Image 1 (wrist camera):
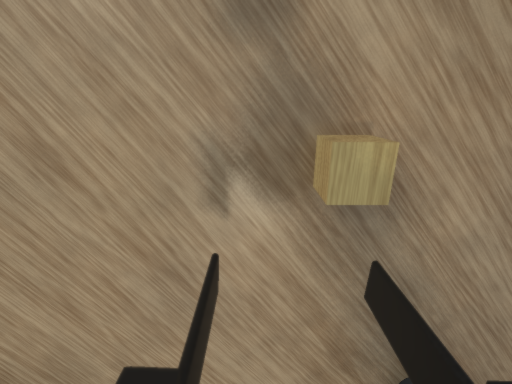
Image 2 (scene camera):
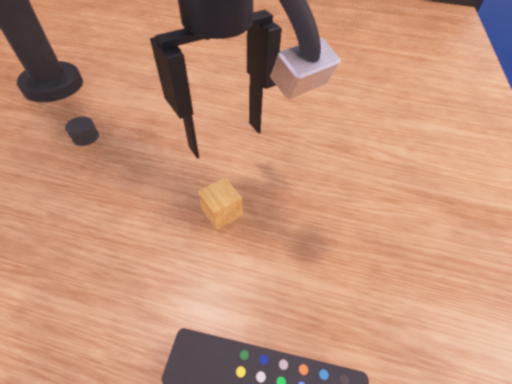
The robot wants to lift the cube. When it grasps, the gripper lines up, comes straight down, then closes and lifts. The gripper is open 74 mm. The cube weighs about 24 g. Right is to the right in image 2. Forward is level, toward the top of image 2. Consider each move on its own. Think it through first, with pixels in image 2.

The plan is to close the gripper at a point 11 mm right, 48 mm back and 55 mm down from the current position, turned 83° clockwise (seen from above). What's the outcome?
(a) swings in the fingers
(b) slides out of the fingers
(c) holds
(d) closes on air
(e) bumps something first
Open fingertips: (216, 184) and (254, 224)
Their height above the table: 3 mm
Way in: clear.
The fingers overlap it by 31 mm from their tips.
Width at the pads: 34 mm
Once gripped, the pads press on it head-on.
Weight: about 24 g
Center of mass: (220, 203), 14 mm horizontally from the middle of where it's gripped
The pads can hold that.
Answer: c

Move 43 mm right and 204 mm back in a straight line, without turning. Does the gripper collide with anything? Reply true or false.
Path of the gripper's tip: (225, 139) to (267, 339)
Height above the table: 58 mm to 58 mm
Nothing is in the way.
Answer: false

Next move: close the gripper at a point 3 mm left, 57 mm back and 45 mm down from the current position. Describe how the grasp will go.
Open fingertips: (191, 218) and (249, 190)
Their height above the table: 13 mm
Way in: clear.
The fingers overlap it by 21 mm from their tips.
Width at the pads: 34 mm
Once gripped, the pads press on it head-on.
Weight: about 24 g
Center of mass: (220, 203), 1 mm horizontally from the middle of where it's gripped
The pads can hold that.
Answer: It's held firmly, and lifts cleanly.
